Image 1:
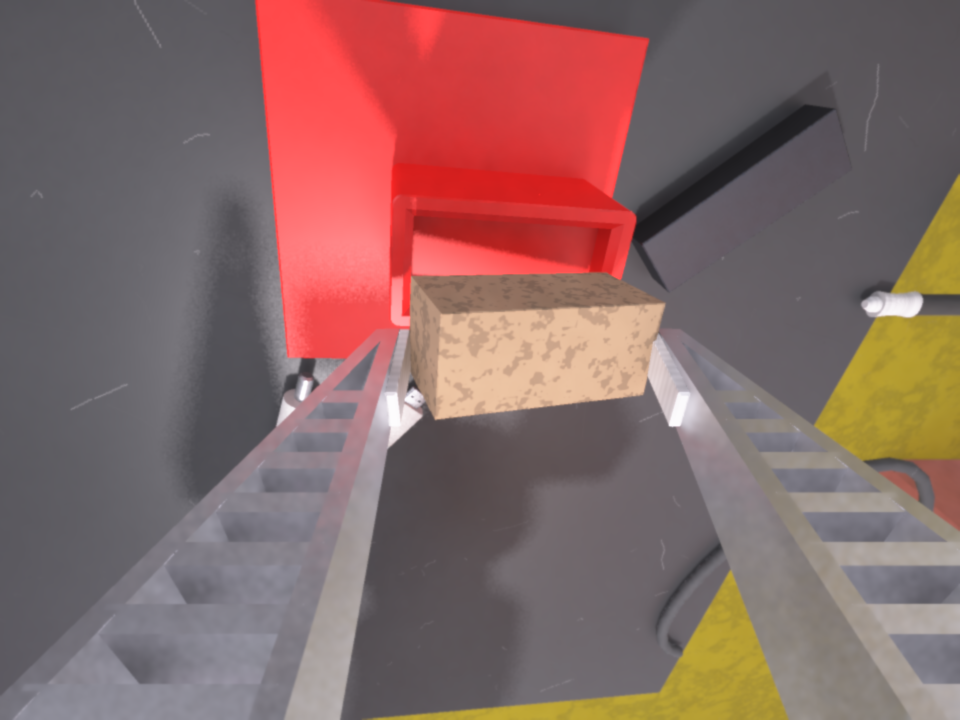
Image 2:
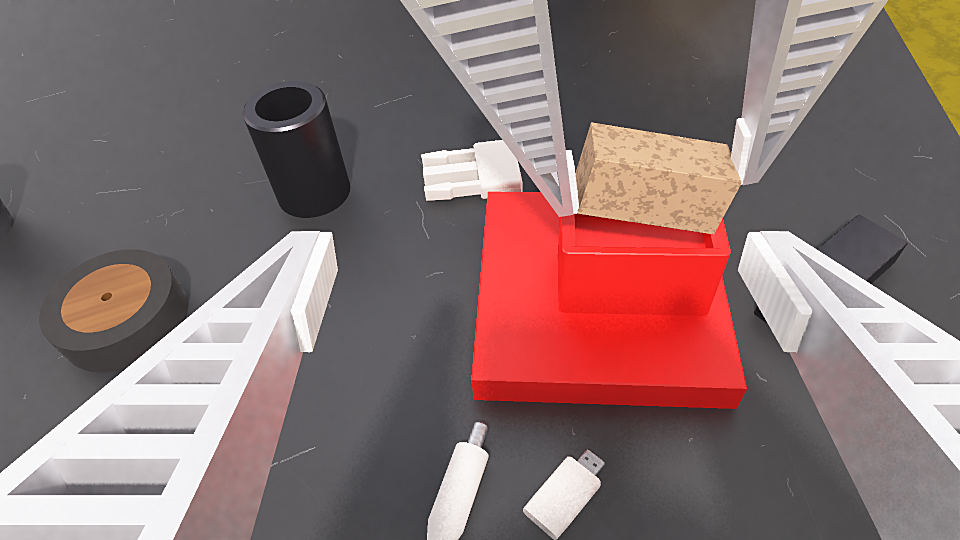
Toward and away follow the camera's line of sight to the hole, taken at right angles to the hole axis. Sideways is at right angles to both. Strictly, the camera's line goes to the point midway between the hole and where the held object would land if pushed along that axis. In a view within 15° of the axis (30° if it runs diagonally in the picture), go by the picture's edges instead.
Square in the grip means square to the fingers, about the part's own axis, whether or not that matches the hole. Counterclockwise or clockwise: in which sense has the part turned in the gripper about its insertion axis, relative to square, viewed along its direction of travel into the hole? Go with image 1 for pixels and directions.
Clockwise

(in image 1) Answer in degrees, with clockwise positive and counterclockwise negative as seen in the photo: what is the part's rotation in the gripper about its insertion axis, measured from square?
+5.1°

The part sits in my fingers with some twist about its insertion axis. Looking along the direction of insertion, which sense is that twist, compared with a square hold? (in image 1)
Clockwise

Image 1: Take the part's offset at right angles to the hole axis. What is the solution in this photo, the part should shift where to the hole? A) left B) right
B

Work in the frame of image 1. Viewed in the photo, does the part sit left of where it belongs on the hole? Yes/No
Yes

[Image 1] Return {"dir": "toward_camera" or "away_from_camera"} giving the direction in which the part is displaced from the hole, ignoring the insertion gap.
{"dir": "away_from_camera"}

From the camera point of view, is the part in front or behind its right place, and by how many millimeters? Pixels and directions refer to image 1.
Behind, 4.0 mm

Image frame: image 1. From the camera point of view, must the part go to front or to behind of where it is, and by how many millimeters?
To front, 4.0 mm

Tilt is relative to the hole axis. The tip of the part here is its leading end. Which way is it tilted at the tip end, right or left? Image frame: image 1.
left
